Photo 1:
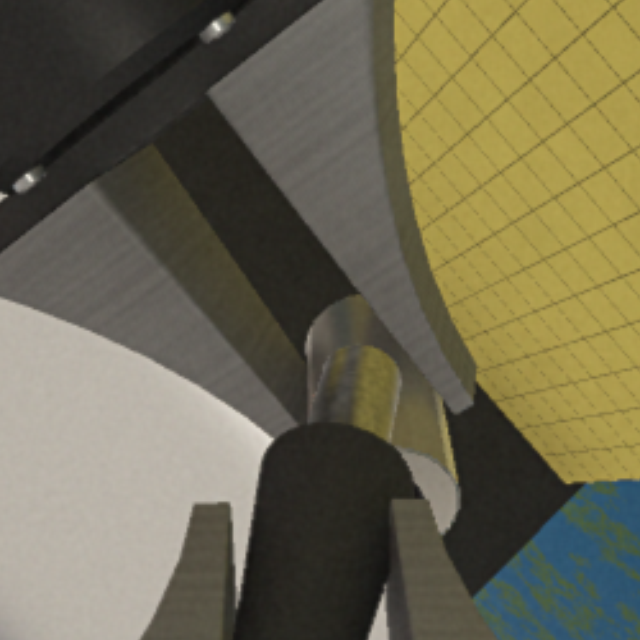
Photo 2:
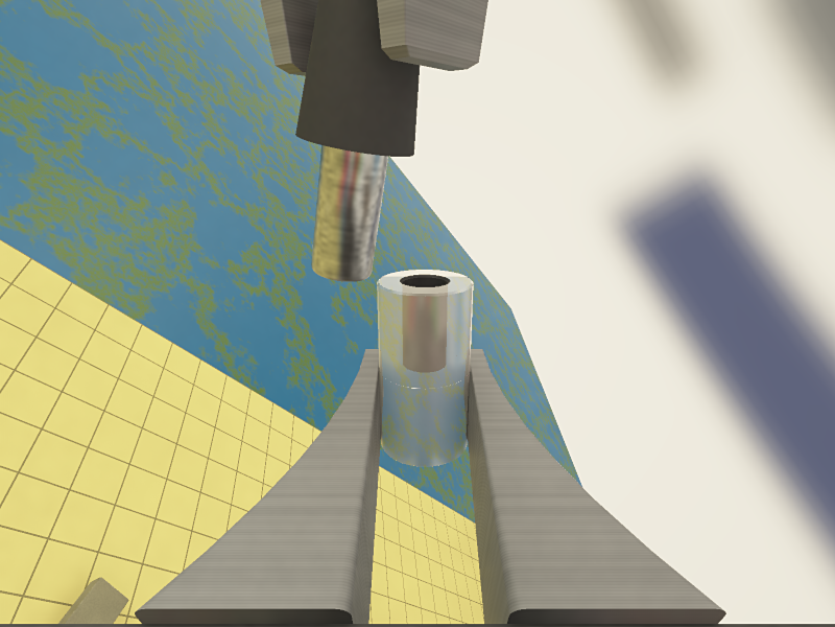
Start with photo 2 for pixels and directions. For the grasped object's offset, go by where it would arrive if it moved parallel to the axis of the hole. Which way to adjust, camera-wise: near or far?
Far.

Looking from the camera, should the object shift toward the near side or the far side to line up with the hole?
Far side

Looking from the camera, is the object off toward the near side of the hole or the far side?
Near side

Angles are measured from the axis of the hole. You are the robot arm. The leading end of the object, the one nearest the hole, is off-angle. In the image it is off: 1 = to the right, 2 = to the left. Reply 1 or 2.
2

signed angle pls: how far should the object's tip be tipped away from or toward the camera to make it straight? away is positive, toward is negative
-7°

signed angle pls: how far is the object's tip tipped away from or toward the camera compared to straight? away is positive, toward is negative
+7°

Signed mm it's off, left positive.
15 mm

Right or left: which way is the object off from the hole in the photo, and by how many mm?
Left, 15 mm
